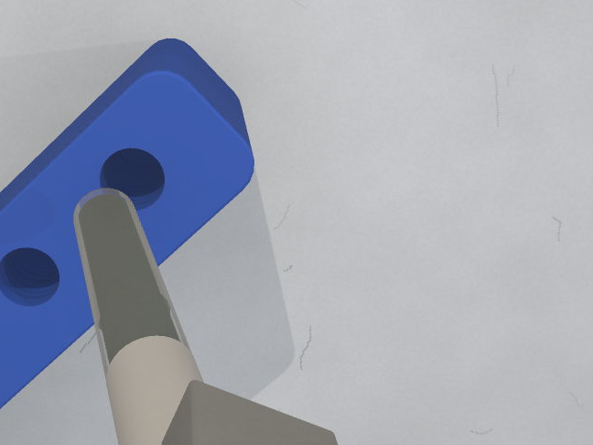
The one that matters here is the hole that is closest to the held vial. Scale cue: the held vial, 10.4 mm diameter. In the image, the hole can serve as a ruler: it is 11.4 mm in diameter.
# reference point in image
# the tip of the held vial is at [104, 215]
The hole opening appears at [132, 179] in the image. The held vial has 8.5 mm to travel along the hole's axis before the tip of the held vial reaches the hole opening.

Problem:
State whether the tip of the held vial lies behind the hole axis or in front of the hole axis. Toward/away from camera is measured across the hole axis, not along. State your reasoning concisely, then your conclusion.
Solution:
Leading end at [104, 215], hole at [132, 179]
Gap along the axis ≈ 8.5 mm
Pushed straight in, it lands at [109, 199]
Its miss has a component of 25.9 px away from the viewer
Scale that way ≈ 5.46 px/mm
Offset = 25.9 / 5.46 = 4.7 mm
Answer: Behind
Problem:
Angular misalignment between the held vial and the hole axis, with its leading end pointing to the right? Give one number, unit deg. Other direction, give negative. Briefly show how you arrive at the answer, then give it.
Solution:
Leading end at [104, 215]
50 mm back along its center line: [153, 382]
If it were straight, that would be at [55, 358]
The difference has a component of 101.6 px to the right
At about 9.0 px/mm, that's 101.6 / 9.0 = 11.3 mm
Its tail end leans asin(11.3 / 50) = 13° that way, so its leading end points to the left
Answer: -13
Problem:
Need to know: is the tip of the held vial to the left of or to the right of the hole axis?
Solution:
Left
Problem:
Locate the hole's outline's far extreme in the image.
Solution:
[122, 209]
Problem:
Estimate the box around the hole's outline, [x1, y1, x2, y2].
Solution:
[99, 148, 164, 210]
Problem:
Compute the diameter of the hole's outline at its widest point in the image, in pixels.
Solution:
65
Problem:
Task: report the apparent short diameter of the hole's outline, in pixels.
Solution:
62
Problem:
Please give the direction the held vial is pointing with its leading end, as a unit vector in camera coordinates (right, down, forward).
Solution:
[-0.21, -0.33, 0.92]
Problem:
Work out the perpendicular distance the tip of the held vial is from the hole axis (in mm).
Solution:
5.5
